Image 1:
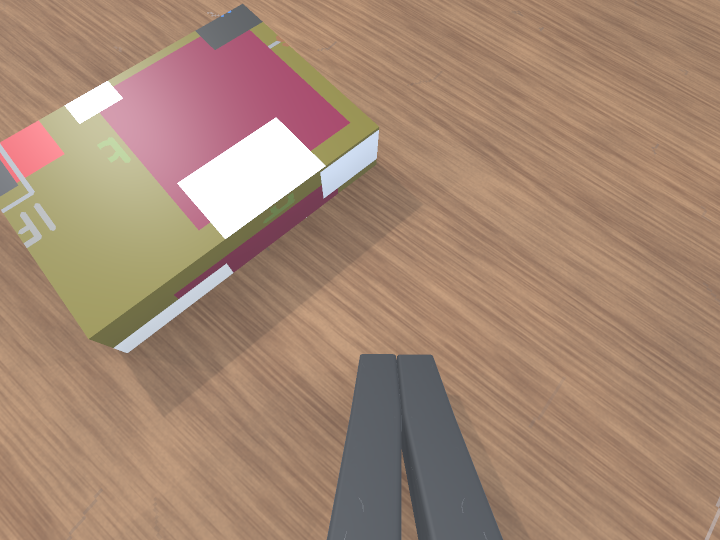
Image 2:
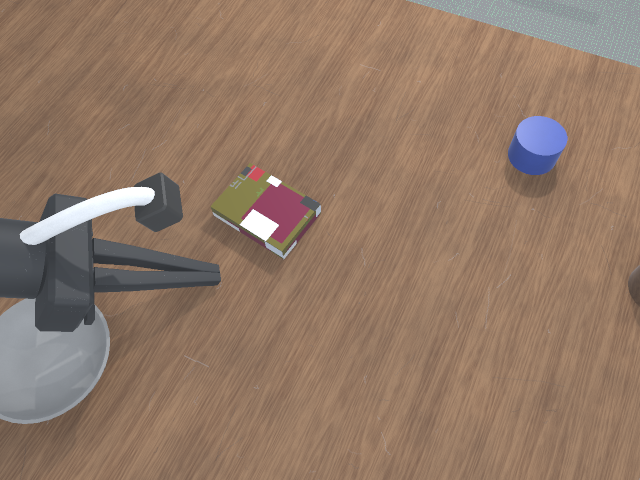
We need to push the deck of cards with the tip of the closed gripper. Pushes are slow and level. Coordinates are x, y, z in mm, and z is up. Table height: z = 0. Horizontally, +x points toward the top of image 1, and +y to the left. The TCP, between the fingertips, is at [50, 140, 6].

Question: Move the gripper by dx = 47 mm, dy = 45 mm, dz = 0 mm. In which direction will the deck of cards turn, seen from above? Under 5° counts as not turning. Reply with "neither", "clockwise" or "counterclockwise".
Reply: neither

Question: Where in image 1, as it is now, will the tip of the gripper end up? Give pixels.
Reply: [233, 202]

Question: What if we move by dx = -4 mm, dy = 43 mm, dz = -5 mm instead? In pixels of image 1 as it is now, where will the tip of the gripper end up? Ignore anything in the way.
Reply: [226, 388]
